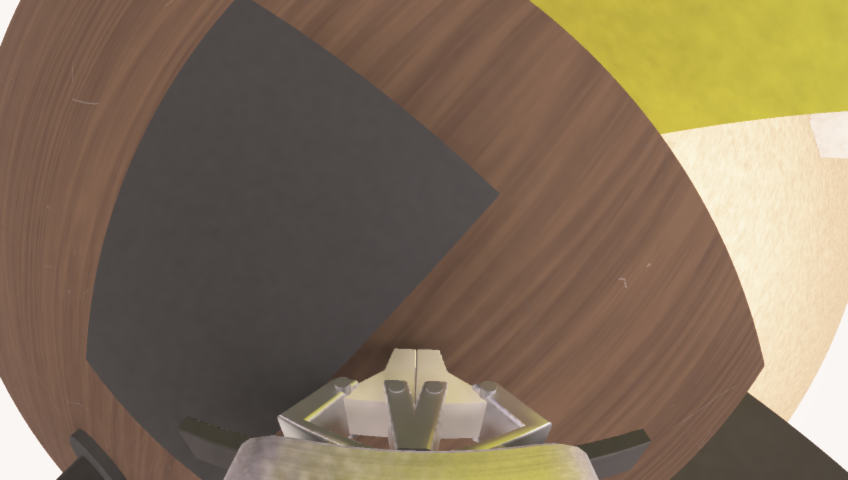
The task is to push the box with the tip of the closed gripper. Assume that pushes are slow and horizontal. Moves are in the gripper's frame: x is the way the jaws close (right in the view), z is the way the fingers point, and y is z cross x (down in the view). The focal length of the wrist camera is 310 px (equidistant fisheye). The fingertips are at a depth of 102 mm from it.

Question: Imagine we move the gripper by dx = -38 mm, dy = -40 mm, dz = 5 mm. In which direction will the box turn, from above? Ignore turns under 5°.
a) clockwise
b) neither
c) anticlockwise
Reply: c

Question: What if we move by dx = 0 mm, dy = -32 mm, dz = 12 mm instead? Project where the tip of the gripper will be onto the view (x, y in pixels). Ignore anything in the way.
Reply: (418, 269)

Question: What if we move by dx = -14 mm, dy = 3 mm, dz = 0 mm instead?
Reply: (376, 372)
